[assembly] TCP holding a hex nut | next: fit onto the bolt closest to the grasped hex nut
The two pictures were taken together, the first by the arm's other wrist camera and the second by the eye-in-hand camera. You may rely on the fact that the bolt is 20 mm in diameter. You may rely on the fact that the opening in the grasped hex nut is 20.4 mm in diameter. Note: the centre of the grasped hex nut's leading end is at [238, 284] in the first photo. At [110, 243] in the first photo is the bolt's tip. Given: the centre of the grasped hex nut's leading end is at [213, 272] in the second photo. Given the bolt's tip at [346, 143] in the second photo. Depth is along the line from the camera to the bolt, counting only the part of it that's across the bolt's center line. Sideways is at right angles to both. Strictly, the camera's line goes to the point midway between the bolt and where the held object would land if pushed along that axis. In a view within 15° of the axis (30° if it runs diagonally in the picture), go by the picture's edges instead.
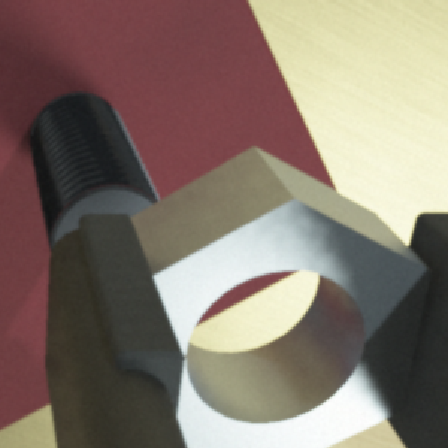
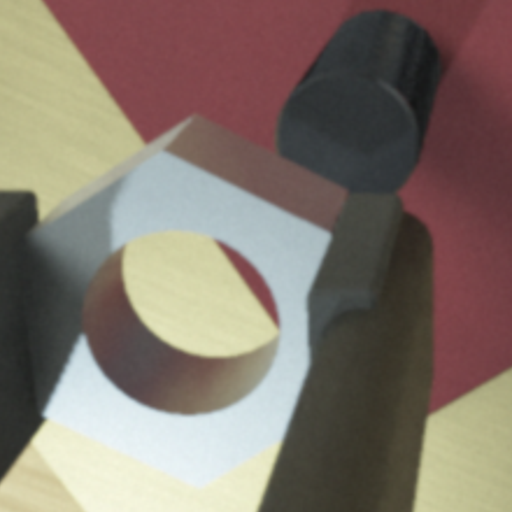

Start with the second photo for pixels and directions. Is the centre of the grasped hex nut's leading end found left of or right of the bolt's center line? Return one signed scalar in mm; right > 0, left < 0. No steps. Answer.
-6.5

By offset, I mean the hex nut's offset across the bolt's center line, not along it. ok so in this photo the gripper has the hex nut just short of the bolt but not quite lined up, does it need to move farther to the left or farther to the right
farther to the right

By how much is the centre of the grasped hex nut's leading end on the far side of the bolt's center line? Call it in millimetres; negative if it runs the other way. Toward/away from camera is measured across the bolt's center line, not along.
12.8
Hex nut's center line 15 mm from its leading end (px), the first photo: [270, 342]
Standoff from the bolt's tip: 30.8 mm
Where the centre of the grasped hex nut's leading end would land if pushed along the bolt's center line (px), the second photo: [258, 199]
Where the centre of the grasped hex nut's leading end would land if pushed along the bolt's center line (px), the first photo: [190, 196]

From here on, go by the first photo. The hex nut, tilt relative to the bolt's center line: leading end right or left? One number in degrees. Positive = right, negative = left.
0
